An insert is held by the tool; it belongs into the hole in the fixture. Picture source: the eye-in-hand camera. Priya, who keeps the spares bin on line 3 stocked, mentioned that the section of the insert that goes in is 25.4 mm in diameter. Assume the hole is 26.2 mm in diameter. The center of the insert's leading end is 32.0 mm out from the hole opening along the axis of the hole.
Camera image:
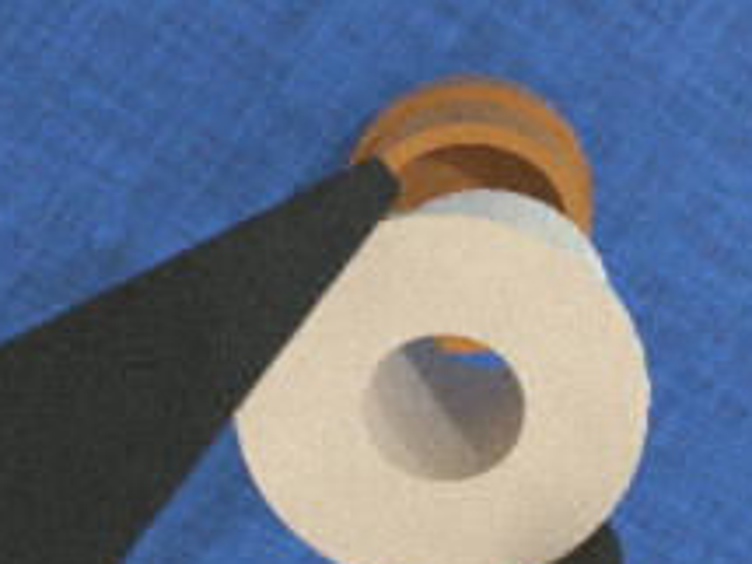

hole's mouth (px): (469, 240)
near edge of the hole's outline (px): (470, 142)
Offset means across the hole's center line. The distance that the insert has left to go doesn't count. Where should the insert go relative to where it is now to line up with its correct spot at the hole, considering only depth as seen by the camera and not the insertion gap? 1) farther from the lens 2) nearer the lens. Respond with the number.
1
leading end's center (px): (488, 307)
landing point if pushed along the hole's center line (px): (487, 219)
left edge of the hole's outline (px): (363, 241)
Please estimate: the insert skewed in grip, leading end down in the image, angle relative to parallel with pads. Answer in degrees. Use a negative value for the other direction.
0
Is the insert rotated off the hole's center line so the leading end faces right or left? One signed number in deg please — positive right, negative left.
+9
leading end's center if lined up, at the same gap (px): (465, 333)
